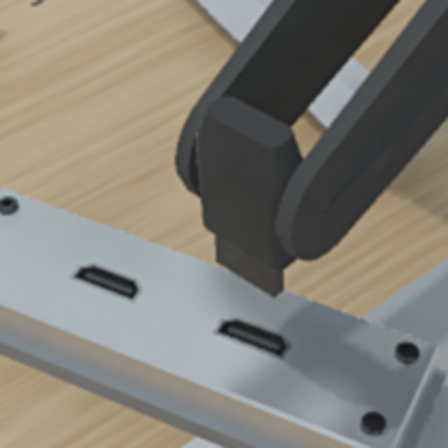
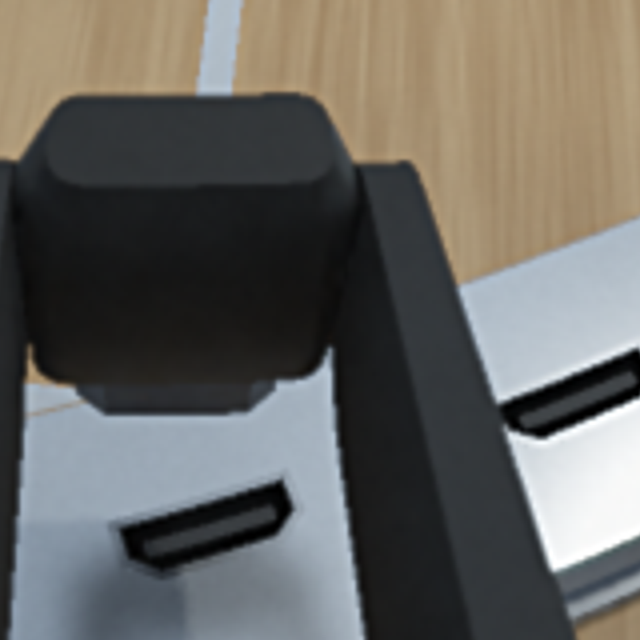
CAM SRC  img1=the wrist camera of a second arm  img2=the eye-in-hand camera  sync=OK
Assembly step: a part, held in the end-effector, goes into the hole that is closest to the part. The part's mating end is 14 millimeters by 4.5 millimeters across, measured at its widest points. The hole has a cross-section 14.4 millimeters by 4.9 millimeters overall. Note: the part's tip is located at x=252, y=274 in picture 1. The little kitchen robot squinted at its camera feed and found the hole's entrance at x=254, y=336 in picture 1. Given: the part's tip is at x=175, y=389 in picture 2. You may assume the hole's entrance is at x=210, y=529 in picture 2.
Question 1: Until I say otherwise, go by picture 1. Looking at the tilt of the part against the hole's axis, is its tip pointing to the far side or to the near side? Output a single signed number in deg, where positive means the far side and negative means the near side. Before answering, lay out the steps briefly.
If it were straight, the part would be seen about 42° from end-on
It's seen about 43° from end-on
Its tail end leans 43 - 42 = 1° to the far side, so its tip points to the near side
Answer: -1
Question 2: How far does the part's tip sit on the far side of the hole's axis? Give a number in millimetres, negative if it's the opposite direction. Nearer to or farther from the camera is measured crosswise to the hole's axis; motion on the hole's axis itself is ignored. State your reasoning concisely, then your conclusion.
Picture 1: tip at x=252, y=274, hole at x=254, y=336
Picture 2: tip at x=175, y=389, hole at x=210, y=529
Let g be the gap along the axis, d the offset away from picture 1's camera, and s the offset to the right in picture 1
s ≈ -0.8 mm
In picture 1 it looks 11.2 mm out along the axis: 0.62 g + 0.78 d = 11.2
In picture 2 it looks 10.4 mm out along the axis: 0.29 g - 0.73 d - 0.62 s = 10.4
Solving: g = 23.4 mm, d = -4.3 mm
Answer: -4.3
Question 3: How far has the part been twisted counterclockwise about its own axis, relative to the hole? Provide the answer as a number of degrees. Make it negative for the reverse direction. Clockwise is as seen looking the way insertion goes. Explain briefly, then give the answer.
Across its tip, its midline runs from x=224, y=256 to x=282, y=292
Matched to the hole, that would run from x=218, y=262 to x=288, y=285
So it's rolled about 16° clockwise
Answer: -16
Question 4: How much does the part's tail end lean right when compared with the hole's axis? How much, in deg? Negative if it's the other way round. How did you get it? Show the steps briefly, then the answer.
Tip at x=252, y=274
30 mm back along its center line: x=249, y=143
If it were straight, that would be at x=258, y=146
The difference has a component of 9.4 px left
At about 6.36 px/mm, that's 9.4 / 6.36 = 1.5 mm
Its tail end leans asin(1.5 / 30) = 3° that way, so its tip points right
Answer: -3
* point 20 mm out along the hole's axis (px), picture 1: x=257, y=269
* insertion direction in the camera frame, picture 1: [0.01, 0.60, 0.80]
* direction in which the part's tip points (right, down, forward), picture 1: [0.06, 0.61, 0.79]
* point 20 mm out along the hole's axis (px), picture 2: x=208, y=453
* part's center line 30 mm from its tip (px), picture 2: x=187, y=181
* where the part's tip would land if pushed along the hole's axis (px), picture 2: x=182, y=488
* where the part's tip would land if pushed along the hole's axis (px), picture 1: x=249, y=352
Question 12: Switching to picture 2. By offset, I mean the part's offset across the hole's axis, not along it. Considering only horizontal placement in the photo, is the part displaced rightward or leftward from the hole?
It's displaced leftward.
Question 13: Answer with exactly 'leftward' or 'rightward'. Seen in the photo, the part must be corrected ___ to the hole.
rightward
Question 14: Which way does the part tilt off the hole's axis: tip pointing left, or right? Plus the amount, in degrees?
left, 3 degrees
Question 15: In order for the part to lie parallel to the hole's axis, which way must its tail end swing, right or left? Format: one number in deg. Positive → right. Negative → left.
-3
